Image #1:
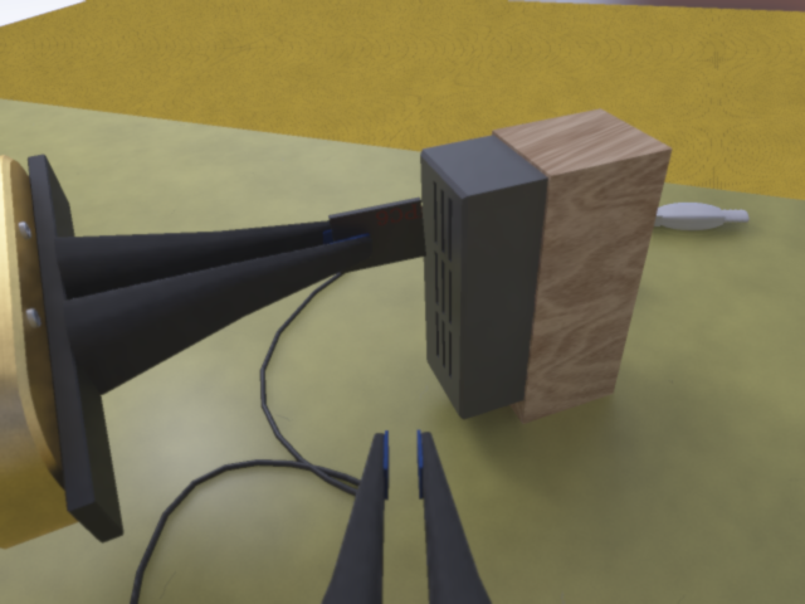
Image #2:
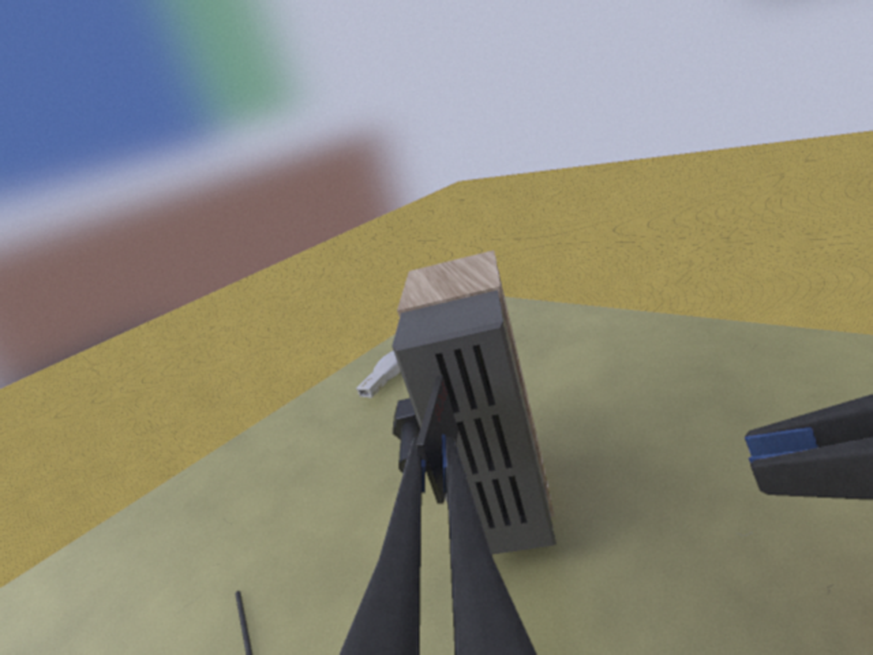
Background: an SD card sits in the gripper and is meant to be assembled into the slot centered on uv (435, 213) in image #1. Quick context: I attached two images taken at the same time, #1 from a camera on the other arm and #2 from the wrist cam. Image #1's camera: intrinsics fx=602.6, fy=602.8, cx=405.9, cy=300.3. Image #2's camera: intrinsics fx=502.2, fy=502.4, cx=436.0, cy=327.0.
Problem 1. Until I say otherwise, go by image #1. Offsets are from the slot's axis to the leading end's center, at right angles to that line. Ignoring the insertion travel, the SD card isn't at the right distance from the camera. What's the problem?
It's too far from the camera.
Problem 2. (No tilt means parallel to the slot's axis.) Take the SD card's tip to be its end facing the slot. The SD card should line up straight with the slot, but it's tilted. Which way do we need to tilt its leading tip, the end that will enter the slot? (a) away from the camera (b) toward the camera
a
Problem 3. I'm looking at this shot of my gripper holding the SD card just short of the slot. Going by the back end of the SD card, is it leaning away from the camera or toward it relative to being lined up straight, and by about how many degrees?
Away from the camera, 9°
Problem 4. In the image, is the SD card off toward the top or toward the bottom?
Bottom
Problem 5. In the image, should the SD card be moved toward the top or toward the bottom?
Top
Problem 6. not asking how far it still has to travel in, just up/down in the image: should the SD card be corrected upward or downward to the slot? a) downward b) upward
b
